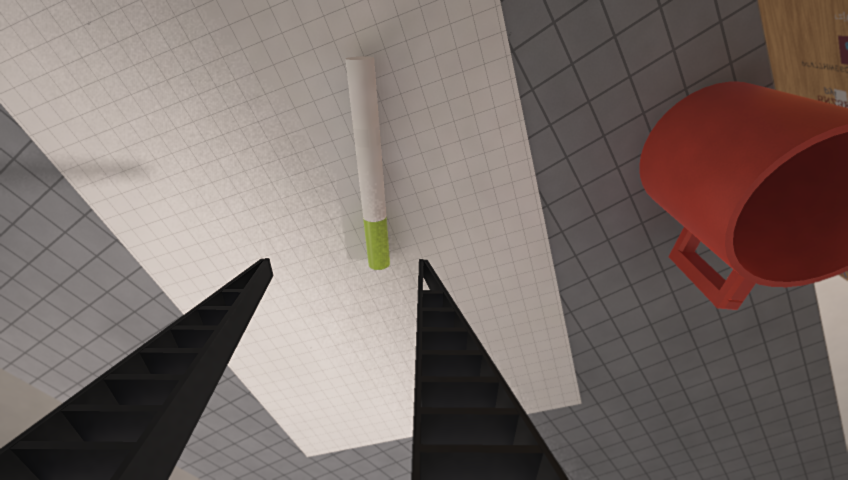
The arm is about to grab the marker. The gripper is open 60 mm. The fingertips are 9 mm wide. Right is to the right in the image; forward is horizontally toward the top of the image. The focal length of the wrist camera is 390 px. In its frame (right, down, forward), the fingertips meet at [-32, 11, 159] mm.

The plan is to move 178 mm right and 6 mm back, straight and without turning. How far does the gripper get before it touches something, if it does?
All the way
